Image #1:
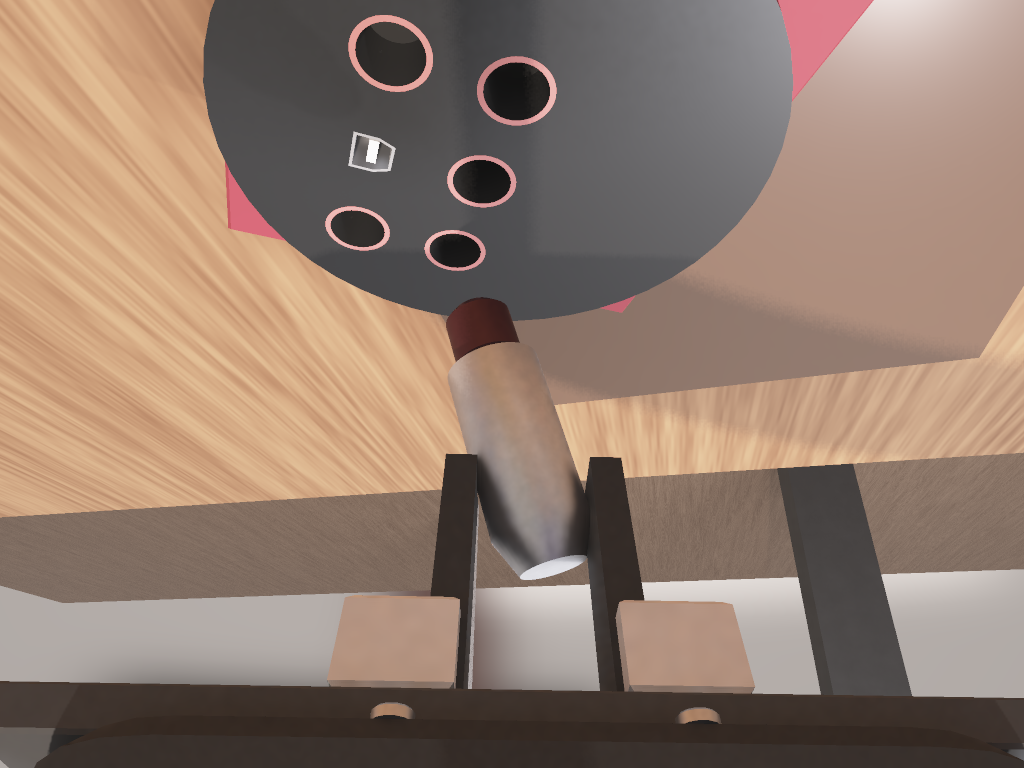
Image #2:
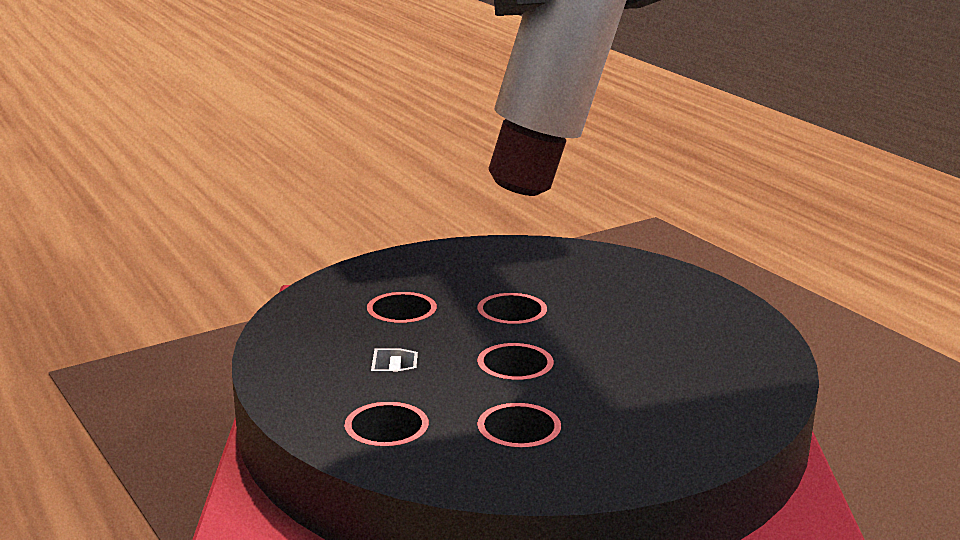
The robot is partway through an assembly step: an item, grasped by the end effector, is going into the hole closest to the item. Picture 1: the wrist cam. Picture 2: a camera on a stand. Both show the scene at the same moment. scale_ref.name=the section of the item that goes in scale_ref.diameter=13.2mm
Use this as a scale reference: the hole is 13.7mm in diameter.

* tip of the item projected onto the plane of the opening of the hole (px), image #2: x=512, y=356
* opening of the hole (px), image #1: x=481, y=182
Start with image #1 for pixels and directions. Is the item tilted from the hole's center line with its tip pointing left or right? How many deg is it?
left, 16 degrees
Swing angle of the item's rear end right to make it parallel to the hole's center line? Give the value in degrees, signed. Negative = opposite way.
-16
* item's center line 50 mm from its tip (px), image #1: x=546, y=545
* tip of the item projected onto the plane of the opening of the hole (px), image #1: x=481, y=175
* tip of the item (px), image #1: x=475, y=311
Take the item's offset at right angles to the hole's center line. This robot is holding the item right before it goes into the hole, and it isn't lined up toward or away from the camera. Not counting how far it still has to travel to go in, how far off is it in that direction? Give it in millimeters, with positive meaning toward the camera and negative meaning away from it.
+2.1 mm
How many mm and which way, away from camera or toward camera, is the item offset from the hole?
2.1 mm toward the camera.
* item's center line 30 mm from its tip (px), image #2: x=562, y=43
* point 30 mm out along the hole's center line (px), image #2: x=518, y=230
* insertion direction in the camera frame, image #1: [0.01, -0.87, 0.50]
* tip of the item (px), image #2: x=516, y=186
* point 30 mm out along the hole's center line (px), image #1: x=476, y=283
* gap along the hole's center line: 38.6 mm
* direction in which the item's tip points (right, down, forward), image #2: [-0.28, 0.90, 0.33]
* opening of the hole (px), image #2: x=515, y=360
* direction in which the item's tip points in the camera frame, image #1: [-0.27, -0.85, 0.46]
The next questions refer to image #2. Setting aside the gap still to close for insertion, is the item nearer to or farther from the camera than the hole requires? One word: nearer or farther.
farther
